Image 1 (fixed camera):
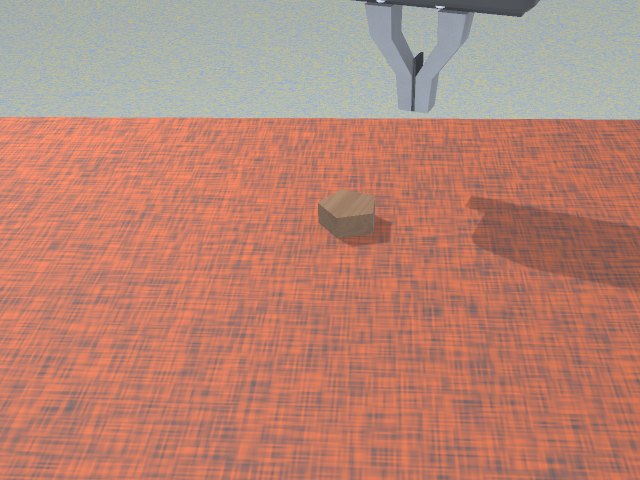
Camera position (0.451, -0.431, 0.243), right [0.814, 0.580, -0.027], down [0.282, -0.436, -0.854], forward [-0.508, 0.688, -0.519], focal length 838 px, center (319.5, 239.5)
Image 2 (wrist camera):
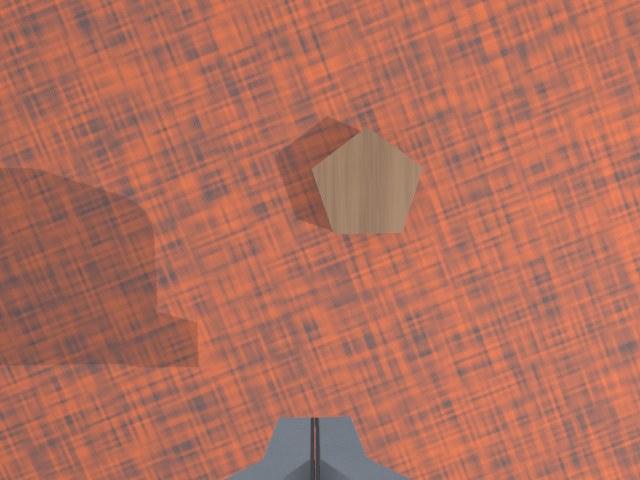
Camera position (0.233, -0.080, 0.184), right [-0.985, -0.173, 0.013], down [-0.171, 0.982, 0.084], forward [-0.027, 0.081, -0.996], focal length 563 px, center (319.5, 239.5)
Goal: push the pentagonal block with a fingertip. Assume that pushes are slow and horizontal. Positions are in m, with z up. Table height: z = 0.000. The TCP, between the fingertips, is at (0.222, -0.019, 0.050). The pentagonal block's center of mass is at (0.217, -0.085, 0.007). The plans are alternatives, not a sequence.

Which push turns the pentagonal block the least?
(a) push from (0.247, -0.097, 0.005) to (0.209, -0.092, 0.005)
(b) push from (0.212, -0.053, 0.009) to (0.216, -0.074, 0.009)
(b)

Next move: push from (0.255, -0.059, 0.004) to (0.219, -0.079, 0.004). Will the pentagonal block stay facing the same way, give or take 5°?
No.

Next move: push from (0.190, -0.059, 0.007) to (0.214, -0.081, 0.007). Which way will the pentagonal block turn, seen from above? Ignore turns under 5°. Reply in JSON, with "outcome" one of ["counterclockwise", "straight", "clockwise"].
{"outcome": "straight"}

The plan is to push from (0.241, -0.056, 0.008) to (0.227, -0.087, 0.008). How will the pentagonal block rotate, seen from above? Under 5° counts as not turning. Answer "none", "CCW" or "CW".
CW

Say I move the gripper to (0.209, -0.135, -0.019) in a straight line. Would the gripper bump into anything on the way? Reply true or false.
true

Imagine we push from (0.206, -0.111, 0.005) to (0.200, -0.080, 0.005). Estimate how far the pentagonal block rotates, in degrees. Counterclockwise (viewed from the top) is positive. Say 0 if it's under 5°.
-44

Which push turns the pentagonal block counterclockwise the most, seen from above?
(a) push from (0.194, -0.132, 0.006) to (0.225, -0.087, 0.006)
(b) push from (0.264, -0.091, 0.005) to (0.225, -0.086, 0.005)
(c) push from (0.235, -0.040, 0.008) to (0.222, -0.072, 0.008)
(a)
